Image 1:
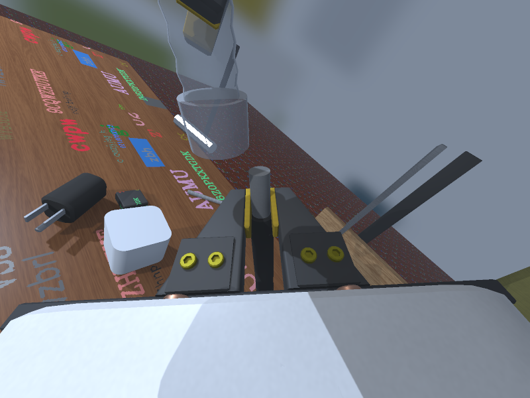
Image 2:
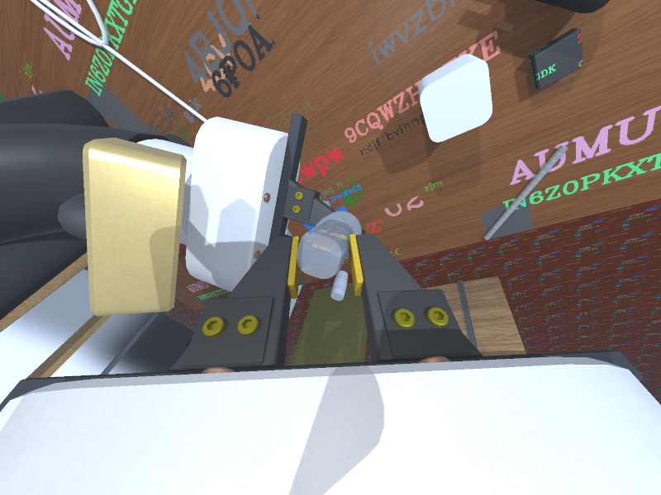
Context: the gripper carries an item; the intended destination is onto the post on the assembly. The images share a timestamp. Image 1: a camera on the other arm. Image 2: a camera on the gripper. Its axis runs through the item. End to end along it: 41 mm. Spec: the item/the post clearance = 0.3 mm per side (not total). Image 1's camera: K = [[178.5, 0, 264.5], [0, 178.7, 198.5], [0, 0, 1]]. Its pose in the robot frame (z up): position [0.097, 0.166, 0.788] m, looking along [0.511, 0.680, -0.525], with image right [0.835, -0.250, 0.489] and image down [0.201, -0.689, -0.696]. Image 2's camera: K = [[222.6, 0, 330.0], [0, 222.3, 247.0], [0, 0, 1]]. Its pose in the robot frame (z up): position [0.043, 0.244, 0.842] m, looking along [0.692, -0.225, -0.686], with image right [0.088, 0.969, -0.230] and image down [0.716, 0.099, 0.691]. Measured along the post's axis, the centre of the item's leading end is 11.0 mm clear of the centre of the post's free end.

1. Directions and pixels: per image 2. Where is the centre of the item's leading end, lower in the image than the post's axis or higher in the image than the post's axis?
higher
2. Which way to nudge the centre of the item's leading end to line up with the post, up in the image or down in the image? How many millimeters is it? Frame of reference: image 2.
12.7 mm down
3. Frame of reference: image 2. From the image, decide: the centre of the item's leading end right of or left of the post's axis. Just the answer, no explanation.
right
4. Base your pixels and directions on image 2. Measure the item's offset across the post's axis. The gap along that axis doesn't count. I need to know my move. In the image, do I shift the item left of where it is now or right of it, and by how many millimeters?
Left of it, 1.8 mm
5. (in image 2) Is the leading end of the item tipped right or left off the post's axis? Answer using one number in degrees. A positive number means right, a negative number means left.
+8
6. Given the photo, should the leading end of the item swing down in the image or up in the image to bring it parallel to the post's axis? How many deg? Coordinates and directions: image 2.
0°
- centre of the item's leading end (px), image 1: [220, 145]
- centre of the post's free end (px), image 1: [259, 170]
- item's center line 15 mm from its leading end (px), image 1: [213, 96]
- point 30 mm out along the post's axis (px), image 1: [254, 76]
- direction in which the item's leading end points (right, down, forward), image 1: [-0.02, 0.72, 0.69]
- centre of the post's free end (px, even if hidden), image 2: [338, 249]
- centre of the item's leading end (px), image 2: [341, 231]
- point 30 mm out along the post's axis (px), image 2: [335, 269]
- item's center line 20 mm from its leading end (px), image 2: [332, 240]
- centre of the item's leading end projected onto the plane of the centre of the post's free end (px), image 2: [342, 227]
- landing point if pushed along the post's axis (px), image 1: [225, 173]
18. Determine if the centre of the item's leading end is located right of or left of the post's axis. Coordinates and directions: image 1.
left
